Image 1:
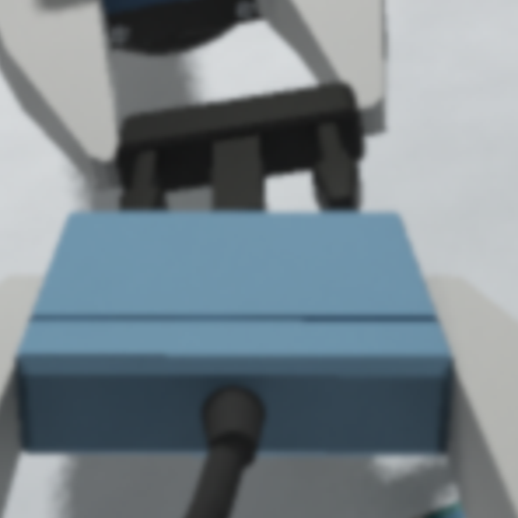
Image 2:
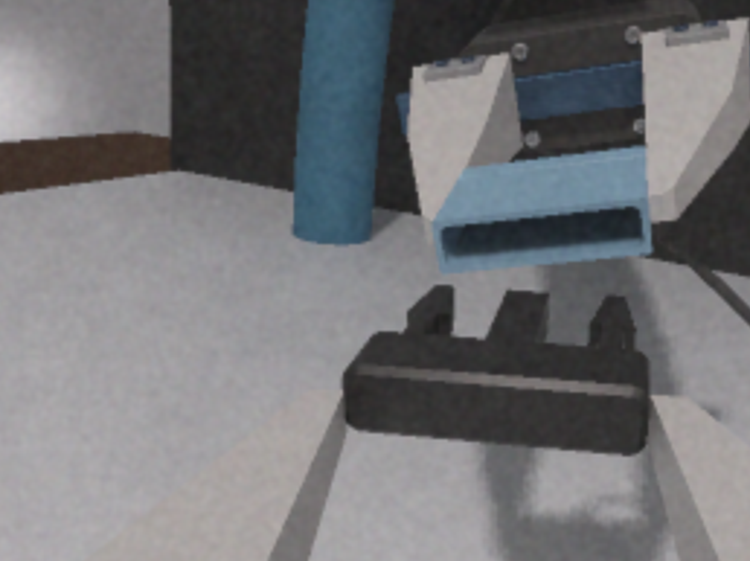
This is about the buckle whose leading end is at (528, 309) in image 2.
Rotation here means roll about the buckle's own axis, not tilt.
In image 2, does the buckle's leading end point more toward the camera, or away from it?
away
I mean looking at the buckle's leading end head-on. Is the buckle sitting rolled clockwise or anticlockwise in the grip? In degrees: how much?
0°
